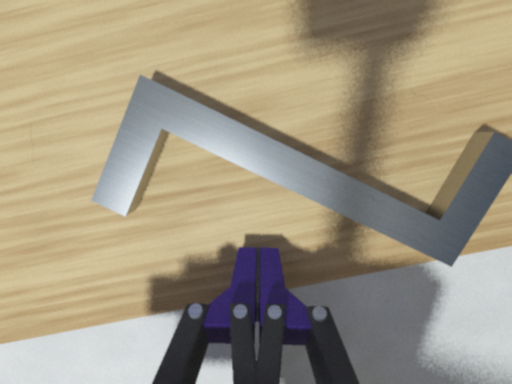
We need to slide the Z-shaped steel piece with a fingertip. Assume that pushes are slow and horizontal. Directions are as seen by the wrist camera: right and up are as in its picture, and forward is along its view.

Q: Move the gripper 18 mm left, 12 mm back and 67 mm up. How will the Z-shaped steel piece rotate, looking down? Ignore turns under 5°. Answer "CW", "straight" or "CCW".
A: CW

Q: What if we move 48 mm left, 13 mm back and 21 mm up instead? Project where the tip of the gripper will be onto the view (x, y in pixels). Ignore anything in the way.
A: (132, 211)
